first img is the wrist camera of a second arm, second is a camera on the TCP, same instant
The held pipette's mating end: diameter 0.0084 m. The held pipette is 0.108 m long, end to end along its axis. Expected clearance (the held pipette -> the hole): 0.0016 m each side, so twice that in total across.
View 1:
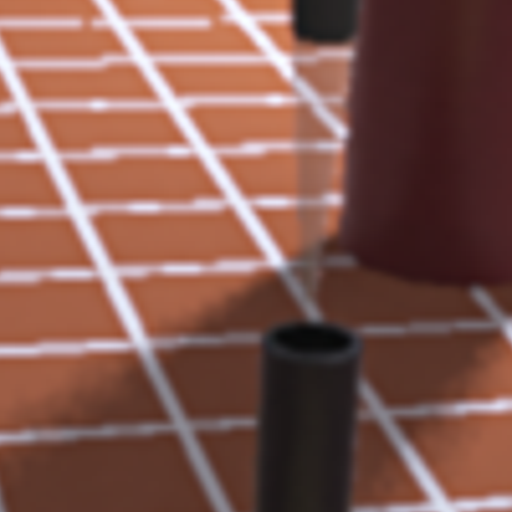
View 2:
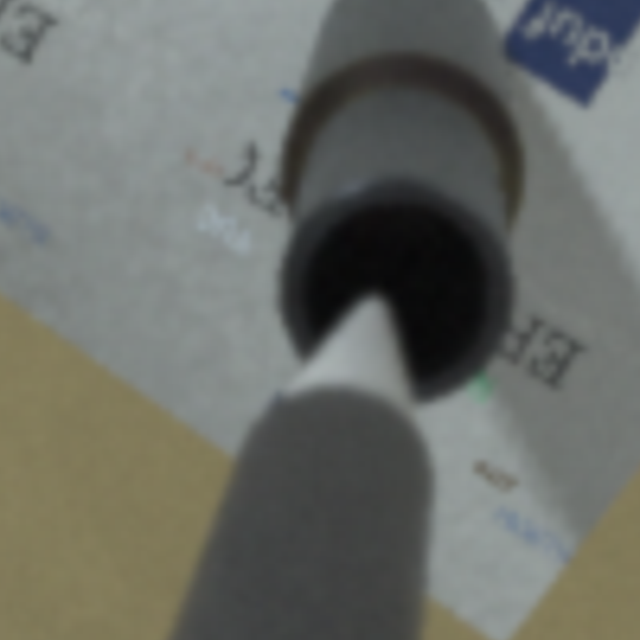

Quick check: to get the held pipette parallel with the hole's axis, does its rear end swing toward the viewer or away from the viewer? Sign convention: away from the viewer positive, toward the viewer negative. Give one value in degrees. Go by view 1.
-2

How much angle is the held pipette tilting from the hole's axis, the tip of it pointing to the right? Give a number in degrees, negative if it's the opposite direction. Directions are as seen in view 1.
0

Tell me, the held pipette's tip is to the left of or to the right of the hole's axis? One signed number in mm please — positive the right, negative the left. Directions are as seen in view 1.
-1.0

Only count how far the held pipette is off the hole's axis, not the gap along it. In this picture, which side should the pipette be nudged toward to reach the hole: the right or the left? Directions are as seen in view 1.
It should be nudged toward the right.

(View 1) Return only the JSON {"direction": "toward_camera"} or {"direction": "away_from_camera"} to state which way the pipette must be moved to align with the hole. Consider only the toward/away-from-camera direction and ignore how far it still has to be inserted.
{"direction": "toward_camera"}

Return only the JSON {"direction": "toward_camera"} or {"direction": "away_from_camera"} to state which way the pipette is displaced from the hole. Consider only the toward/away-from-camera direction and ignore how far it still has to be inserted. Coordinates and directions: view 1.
{"direction": "away_from_camera"}

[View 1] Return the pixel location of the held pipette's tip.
x=307, y=303

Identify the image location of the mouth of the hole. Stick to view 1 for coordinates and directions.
x=312, y=339

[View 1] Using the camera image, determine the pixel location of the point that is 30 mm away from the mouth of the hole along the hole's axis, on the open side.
x=326, y=128

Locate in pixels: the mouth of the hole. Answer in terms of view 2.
x=396, y=294

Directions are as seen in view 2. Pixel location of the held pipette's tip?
x=372, y=313

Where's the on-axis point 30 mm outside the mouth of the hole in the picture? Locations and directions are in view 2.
x=389, y=426

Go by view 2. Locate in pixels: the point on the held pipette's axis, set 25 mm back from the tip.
x=349, y=415

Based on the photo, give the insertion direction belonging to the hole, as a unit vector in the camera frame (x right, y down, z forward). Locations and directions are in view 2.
[0.00, -0.13, 0.99]

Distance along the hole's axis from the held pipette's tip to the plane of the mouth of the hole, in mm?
4.9 mm

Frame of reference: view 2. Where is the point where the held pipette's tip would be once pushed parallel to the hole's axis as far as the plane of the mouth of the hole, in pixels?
x=374, y=294

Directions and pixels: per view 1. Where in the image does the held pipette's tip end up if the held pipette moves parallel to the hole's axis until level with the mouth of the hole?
x=305, y=336
